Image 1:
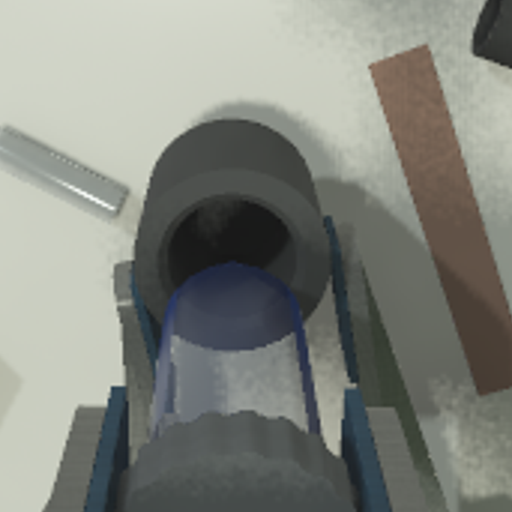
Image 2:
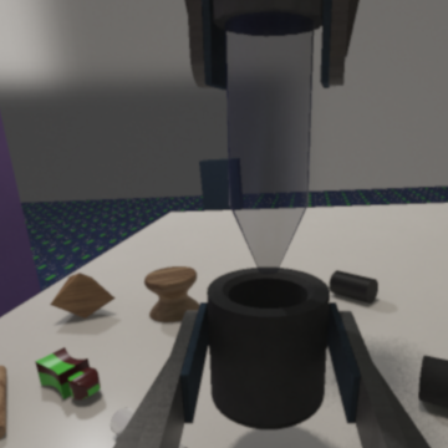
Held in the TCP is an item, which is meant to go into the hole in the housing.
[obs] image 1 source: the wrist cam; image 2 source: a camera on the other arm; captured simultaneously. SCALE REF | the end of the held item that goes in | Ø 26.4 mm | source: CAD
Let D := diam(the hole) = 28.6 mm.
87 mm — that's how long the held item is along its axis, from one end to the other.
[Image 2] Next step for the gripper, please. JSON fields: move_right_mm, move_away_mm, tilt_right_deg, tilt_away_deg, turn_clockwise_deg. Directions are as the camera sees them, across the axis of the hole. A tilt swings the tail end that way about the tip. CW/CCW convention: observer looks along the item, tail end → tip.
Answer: {"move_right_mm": 0.0, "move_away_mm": 0.0, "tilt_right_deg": 0, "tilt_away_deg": 0, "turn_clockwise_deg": 0}
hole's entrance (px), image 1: (232, 264)
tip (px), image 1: (232, 276)
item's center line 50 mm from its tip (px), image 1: (234, 403)
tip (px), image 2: (268, 270)
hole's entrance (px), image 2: (268, 288)
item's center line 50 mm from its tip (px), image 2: (269, 122)
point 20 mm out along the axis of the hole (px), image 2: (268, 234)
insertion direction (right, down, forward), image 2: [0.00, 0.96, 0.27]
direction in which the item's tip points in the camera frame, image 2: [0.00, 0.96, 0.27]
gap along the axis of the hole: 6.6 mm
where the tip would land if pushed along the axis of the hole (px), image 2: (268, 288)
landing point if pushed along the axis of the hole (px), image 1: (232, 264)
